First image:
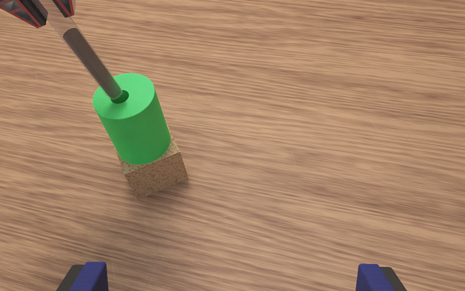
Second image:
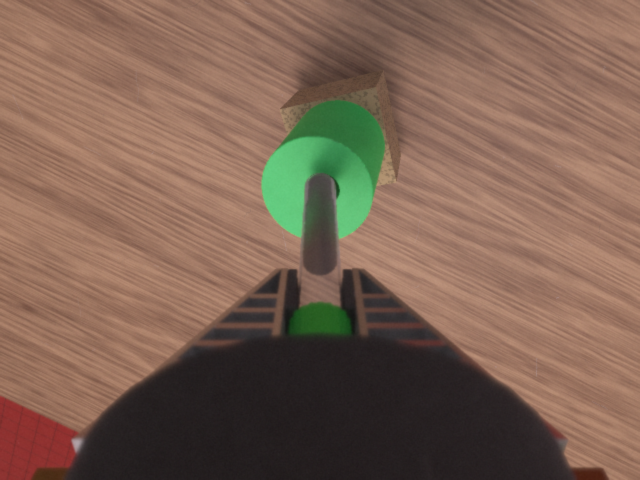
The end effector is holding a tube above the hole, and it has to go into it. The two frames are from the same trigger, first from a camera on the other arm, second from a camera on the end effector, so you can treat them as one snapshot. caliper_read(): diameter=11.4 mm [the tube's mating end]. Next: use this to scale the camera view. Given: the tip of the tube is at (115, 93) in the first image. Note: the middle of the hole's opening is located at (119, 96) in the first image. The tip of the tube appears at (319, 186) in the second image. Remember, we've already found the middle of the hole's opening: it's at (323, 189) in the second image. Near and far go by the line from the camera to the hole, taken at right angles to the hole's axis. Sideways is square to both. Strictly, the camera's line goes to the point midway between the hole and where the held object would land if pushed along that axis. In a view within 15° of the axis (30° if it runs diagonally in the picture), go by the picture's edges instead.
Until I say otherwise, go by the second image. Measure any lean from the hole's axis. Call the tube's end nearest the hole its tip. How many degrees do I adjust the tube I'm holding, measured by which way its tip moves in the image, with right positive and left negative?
10°
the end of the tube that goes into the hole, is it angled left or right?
left
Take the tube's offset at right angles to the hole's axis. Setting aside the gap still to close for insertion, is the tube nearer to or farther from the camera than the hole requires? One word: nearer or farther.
nearer
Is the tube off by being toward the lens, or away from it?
Toward the lens, 5 mm.
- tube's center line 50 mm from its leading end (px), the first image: (73, 37)
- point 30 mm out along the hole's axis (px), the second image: (306, 224)
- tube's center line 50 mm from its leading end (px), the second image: (319, 255)
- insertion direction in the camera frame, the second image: [0.19, -0.47, 0.86]
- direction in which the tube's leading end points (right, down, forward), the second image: [0.00, -0.49, 0.87]
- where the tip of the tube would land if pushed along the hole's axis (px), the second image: (323, 178)
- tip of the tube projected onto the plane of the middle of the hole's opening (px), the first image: (119, 101)
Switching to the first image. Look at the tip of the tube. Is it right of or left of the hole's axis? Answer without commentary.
left
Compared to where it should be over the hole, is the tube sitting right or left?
left
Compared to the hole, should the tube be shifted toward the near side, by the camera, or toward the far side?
Toward the far side, 4 mm.
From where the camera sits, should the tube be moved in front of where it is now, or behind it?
behind
